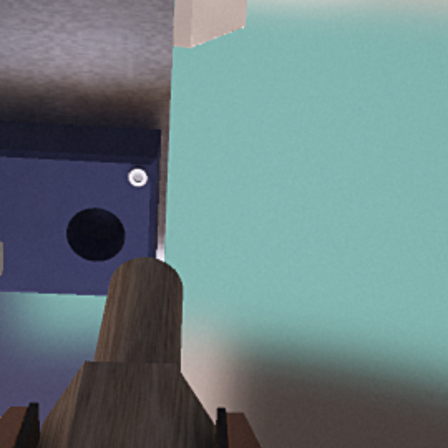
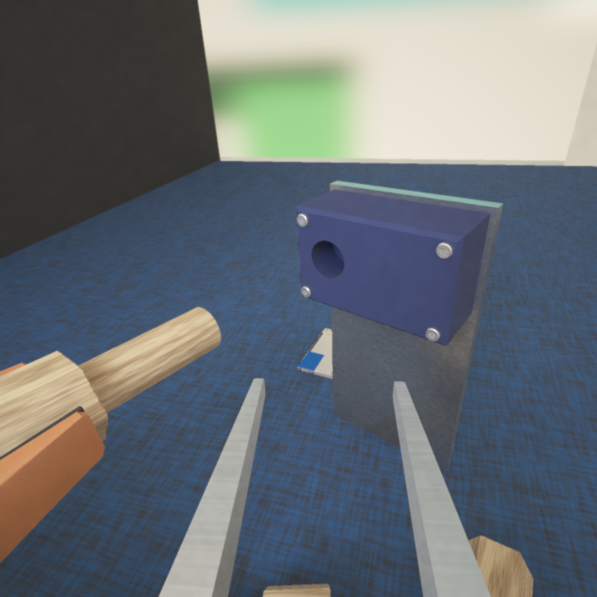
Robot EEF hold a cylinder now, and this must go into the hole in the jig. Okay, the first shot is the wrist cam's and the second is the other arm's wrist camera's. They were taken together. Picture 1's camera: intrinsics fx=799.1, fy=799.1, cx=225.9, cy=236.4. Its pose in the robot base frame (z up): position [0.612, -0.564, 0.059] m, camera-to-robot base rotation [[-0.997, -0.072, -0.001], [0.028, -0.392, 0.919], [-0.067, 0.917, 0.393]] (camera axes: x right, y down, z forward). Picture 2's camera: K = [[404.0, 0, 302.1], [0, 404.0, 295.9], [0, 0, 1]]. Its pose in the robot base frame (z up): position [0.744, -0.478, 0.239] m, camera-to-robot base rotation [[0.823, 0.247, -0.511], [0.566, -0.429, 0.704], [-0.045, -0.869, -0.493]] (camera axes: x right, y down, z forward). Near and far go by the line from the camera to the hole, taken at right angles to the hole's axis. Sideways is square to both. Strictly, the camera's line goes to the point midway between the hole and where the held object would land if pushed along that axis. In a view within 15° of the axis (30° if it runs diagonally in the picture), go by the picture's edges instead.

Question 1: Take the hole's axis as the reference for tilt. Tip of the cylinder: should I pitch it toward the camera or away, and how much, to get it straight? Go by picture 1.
Away, 2°
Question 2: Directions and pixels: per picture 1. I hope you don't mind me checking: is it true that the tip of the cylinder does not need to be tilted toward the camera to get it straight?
Yes
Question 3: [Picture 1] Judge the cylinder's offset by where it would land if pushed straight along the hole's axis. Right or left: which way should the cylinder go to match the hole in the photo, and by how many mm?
Left, 16.6 mm
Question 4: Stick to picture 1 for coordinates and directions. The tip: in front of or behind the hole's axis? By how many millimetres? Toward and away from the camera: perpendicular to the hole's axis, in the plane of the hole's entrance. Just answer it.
In front, 15.2 mm
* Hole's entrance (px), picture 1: (95,235)
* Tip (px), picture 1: (146,289)
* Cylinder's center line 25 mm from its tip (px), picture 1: (139,347)
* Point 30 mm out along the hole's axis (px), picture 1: (83,277)
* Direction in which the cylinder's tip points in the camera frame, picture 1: [-0.03, -0.44, 0.90]
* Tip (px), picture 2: (205,327)
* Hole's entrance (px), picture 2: (327,259)
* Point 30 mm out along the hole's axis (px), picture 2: (286,285)
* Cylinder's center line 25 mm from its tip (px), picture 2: (152,357)
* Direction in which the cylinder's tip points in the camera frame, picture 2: [0.62, -0.38, 0.69]
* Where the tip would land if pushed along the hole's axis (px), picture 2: (296,272)
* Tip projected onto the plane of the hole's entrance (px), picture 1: (157,202)
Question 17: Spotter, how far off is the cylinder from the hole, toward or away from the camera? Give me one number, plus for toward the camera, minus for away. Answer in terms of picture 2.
-22.4 mm
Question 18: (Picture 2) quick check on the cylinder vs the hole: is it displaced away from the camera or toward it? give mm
away from the camera, 22.4 mm
